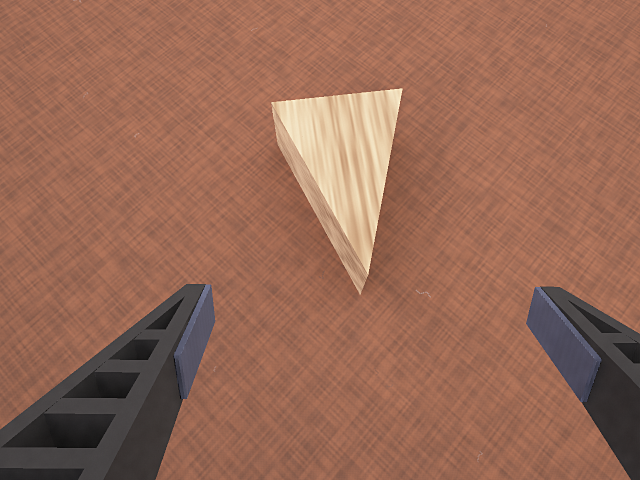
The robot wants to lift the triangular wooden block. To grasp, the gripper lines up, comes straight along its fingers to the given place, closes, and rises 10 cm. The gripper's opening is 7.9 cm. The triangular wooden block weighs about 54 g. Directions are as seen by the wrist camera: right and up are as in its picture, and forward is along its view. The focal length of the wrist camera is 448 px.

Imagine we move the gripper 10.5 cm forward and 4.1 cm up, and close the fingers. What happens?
It's held firmly, and lifts cleanly.

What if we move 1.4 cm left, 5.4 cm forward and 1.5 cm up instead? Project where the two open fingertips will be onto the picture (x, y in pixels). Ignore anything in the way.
(210, 243) and (424, 244)

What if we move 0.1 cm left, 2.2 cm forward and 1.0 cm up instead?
(228, 258) and (493, 260)

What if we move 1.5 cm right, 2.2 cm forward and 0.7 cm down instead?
(279, 315) and (543, 317)
